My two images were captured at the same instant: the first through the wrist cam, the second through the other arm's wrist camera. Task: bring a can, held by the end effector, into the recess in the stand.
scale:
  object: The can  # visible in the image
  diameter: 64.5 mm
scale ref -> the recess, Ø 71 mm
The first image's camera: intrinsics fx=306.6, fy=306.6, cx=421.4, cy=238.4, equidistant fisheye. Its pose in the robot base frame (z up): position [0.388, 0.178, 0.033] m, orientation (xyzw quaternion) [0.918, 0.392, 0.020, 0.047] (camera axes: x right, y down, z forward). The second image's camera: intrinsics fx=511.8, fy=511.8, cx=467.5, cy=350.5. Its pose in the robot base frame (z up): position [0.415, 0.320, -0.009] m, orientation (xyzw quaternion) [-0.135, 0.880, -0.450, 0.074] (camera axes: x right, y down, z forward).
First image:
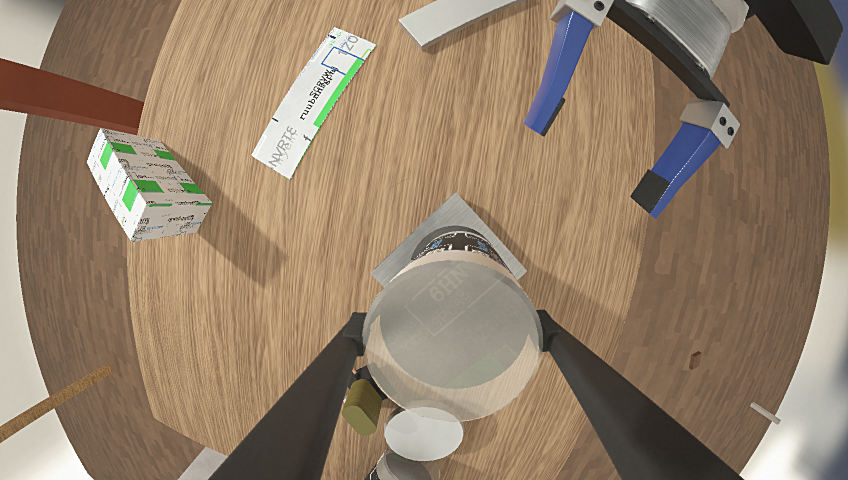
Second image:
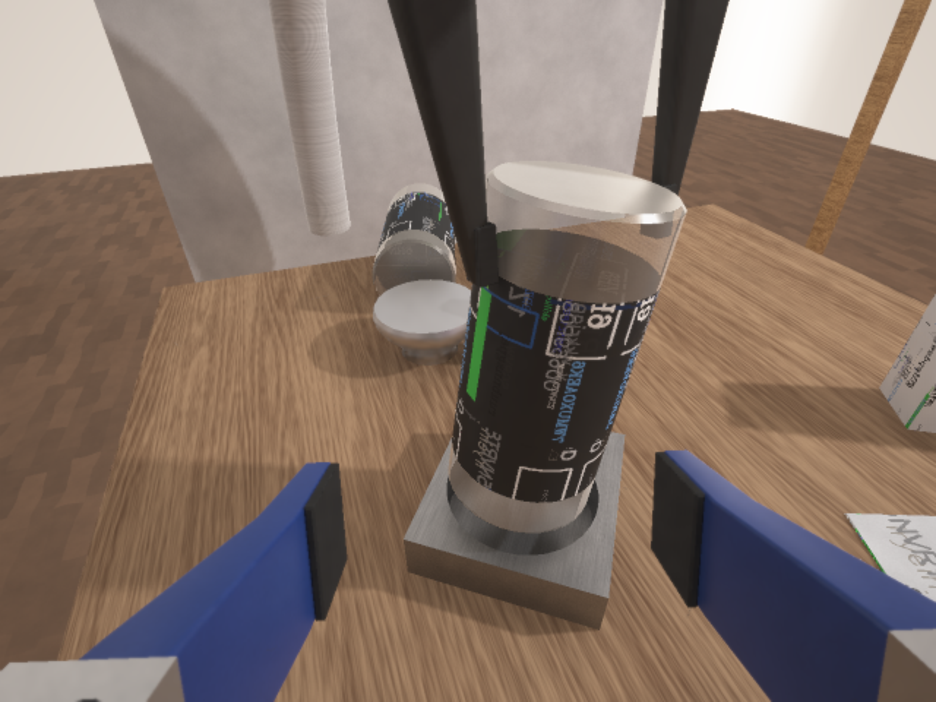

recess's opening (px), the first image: (454, 270)
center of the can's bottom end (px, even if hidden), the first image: (459, 273)
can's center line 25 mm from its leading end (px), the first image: (458, 280)
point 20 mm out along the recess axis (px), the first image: (457, 276)
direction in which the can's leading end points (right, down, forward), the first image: [0.14, -0.10, 0.99]
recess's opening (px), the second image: (521, 486)
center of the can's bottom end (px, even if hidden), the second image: (517, 477)
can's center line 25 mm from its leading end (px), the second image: (526, 436)
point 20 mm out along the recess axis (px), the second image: (524, 457)
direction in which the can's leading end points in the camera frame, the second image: [-0.11, 0.84, 0.53]
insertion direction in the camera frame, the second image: [0.01, 0.81, 0.58]
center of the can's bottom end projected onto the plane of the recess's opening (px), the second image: (516, 489)
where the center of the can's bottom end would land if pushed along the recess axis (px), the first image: (458, 271)
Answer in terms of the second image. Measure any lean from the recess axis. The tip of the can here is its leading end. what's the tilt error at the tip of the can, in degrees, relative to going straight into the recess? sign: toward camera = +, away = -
+5°
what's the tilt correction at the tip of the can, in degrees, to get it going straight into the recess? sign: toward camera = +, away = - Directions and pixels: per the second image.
-5°
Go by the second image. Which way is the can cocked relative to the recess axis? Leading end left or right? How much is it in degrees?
7° left
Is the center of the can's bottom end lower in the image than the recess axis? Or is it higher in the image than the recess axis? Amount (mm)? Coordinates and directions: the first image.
0.2 mm lower
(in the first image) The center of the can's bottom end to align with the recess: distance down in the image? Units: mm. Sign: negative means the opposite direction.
-0.2
